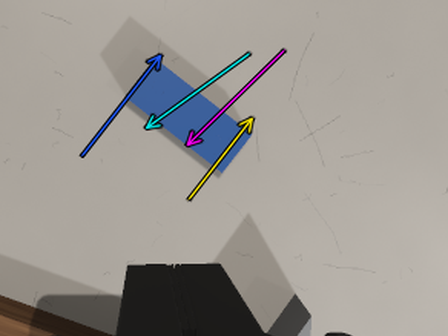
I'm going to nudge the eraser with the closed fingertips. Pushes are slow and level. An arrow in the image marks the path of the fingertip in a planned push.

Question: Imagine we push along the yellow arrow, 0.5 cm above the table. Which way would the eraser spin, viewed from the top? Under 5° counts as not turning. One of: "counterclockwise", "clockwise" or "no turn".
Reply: counterclockwise
